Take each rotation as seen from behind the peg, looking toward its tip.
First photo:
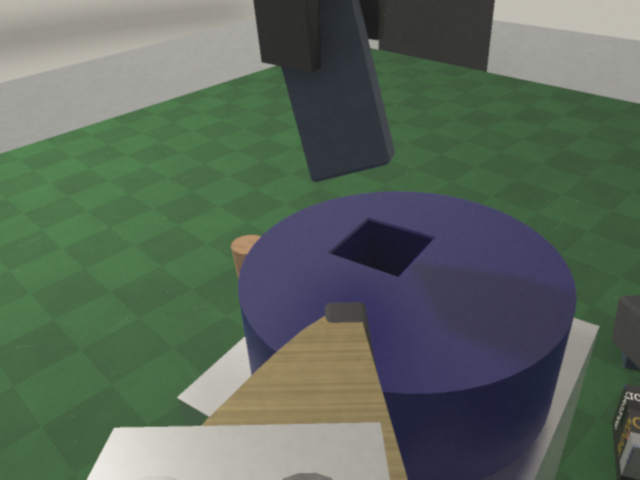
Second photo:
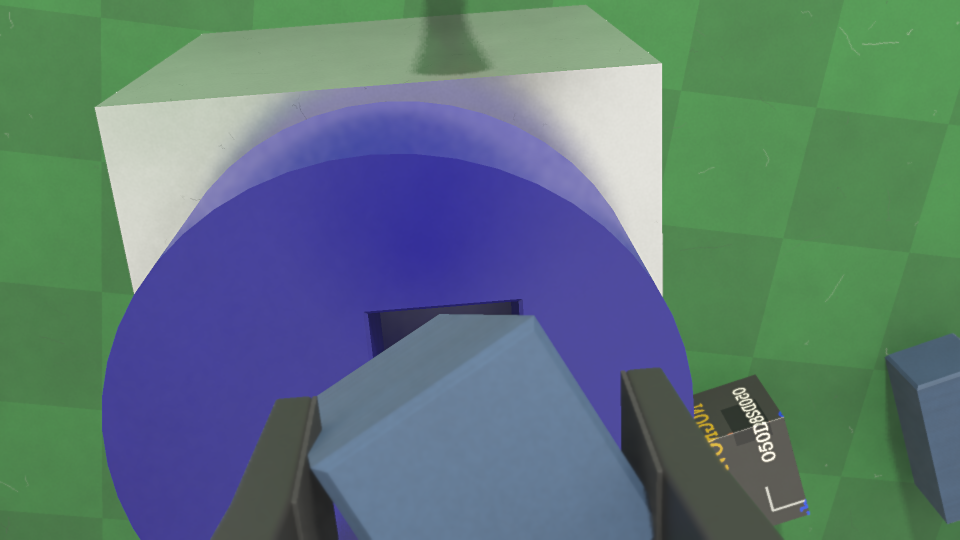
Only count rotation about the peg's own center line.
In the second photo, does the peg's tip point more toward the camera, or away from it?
away
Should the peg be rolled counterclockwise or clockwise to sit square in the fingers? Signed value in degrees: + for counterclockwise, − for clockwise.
-29
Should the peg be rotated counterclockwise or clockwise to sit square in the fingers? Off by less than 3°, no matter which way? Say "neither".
clockwise
